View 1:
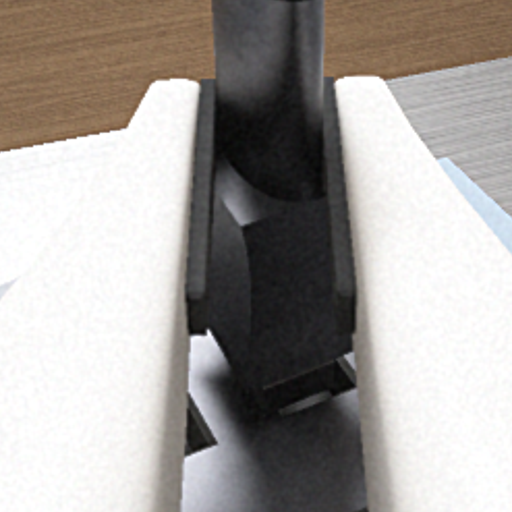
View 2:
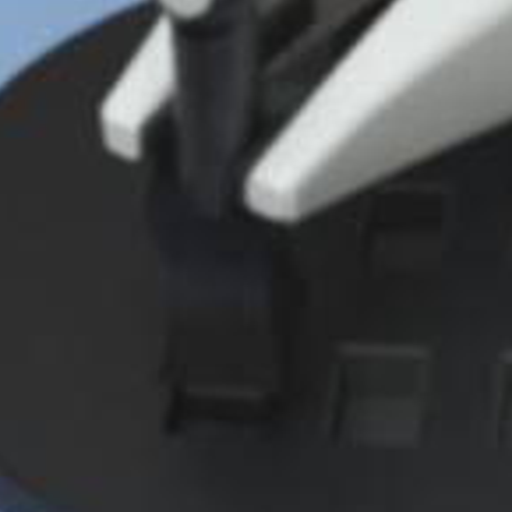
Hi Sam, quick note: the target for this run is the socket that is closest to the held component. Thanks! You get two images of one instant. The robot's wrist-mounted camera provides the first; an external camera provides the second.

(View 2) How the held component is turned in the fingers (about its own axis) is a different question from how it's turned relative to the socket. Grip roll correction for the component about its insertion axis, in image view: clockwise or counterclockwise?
clockwise
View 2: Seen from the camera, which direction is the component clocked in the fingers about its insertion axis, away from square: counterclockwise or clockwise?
counterclockwise
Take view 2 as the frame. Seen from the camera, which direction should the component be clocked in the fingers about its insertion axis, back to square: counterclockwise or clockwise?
clockwise
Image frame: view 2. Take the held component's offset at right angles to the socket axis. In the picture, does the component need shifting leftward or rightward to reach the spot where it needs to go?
It needs shifting leftward.
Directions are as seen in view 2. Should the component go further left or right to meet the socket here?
left
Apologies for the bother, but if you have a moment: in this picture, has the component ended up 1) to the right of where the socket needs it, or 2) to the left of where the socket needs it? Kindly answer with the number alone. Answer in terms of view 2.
1
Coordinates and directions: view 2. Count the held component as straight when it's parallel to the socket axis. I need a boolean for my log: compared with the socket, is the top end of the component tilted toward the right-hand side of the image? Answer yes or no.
yes
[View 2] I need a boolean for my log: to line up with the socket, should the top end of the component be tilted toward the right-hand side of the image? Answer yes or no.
no
